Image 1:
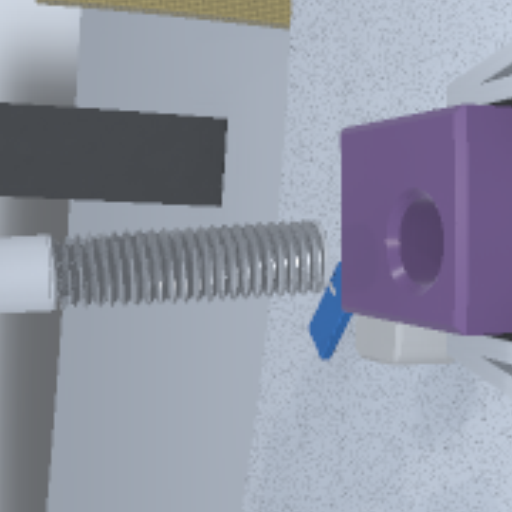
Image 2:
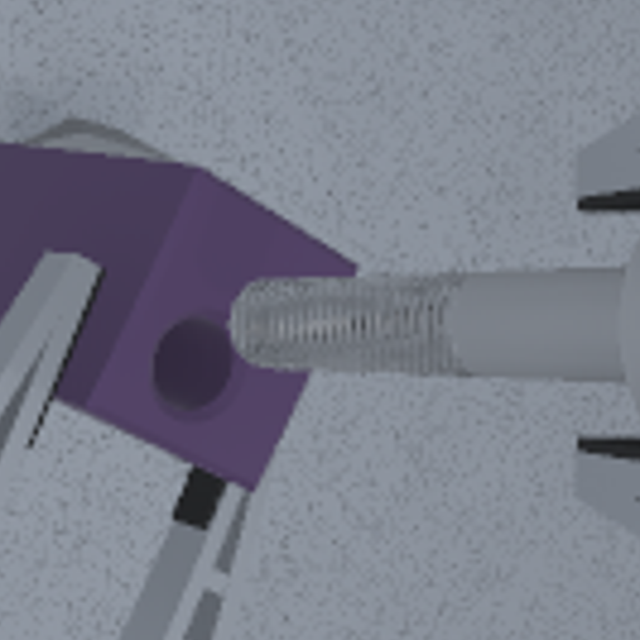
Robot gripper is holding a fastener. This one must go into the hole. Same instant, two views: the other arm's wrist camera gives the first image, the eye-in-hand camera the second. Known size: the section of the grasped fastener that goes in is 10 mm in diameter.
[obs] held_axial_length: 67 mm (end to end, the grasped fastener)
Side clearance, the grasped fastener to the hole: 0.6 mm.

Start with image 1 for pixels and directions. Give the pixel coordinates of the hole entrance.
(413, 241)
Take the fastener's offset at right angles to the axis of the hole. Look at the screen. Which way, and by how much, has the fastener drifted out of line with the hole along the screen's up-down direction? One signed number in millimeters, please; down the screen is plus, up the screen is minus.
+2 mm
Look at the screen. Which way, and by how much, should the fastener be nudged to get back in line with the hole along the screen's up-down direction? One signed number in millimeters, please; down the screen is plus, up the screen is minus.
-2 mm
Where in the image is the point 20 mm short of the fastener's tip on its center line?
(171, 265)
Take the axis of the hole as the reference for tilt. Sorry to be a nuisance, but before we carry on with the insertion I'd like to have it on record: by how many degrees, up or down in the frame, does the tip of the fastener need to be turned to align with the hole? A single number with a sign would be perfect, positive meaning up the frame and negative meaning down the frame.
-3°
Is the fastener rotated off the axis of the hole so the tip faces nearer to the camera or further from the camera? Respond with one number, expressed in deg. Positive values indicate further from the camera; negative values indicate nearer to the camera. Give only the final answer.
-9
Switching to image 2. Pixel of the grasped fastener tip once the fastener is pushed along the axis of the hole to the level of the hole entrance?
(211, 309)
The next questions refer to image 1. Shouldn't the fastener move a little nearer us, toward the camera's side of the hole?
Yes
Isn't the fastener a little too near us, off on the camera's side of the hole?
No
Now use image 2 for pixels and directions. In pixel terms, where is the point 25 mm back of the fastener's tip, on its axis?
(411, 324)
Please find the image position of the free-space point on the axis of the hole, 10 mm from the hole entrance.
(246, 382)
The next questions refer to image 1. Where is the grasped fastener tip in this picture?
(318, 256)
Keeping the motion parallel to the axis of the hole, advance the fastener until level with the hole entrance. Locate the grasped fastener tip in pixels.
(387, 255)
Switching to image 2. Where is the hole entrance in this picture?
(199, 366)
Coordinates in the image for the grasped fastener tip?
(263, 323)
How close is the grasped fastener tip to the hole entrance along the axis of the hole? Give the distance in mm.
11 mm
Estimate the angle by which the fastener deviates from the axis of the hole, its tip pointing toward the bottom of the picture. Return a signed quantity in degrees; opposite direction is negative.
+9
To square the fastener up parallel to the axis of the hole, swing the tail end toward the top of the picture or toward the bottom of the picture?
down
